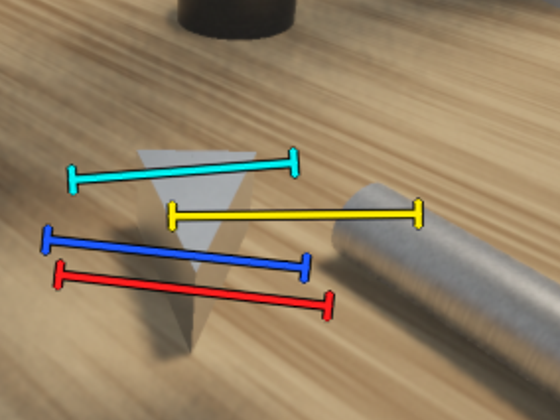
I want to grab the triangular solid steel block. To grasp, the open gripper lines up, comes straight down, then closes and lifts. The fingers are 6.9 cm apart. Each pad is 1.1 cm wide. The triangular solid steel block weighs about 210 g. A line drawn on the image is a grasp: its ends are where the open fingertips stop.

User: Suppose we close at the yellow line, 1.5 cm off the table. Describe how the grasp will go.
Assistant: A finger hits the triangular solid steel block on the way in.
